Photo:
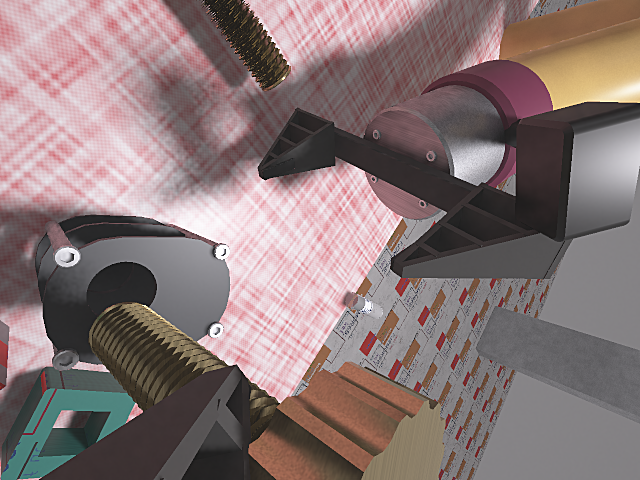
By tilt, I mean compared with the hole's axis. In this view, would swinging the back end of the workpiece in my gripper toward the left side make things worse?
No
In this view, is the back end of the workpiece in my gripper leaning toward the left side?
No
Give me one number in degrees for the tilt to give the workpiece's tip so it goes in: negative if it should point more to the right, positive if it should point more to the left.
-7.8°
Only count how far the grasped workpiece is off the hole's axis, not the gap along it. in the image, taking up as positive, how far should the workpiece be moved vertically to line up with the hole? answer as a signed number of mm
+11.3 mm
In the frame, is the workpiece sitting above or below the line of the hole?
Below
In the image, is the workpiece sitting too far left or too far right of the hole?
Left
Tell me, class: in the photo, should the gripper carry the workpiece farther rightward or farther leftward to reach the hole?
It should carry it farther rightward.
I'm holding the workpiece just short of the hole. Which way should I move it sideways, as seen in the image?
Right.
